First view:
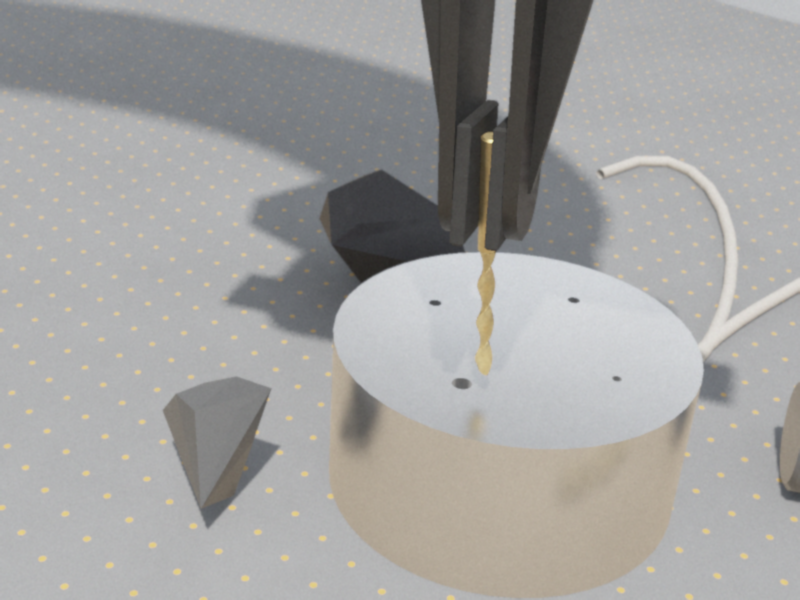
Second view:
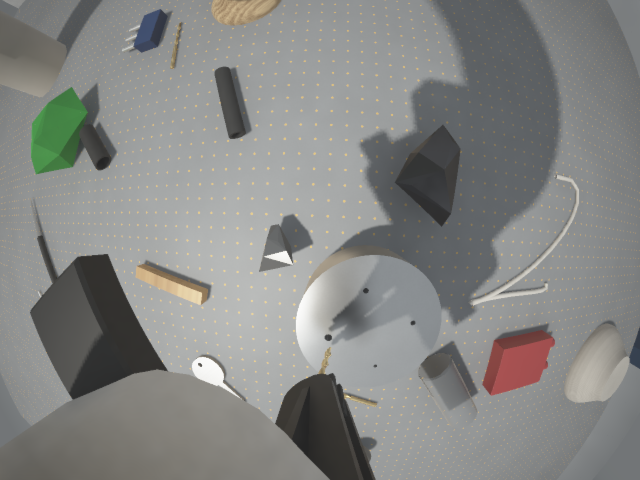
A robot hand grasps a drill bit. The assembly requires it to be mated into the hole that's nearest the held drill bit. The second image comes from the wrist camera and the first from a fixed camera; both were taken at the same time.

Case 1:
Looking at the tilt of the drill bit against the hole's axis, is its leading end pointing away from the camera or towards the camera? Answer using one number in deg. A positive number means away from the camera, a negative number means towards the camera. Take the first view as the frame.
6.6

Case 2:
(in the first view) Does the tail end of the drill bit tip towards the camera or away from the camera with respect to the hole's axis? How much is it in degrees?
6.6 deg towards

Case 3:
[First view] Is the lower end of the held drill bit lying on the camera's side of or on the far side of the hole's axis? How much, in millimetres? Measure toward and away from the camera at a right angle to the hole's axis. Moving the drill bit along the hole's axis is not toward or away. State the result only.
2.2 mm to the camera's side

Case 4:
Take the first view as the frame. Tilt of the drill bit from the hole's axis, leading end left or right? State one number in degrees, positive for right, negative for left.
3.5

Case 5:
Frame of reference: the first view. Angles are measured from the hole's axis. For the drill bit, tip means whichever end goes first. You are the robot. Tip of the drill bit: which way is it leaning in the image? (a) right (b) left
a
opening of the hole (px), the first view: [461, 383]
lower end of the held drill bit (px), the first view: [483, 370]
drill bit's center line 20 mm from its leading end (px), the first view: [486, 284]
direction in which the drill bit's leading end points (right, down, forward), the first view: [0.02, 0.81, 0.58]
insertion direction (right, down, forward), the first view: [-0.06, 0.87, 0.49]
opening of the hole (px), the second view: [328, 337]
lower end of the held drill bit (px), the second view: [329, 349]
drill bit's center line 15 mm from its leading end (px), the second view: [324, 365]
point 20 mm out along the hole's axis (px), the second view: [327, 357]
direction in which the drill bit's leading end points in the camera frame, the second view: [0.18, -0.13, 0.97]
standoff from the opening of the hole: 5.0 mm
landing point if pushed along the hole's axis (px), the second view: [329, 344]
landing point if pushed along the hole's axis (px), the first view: [480, 391]
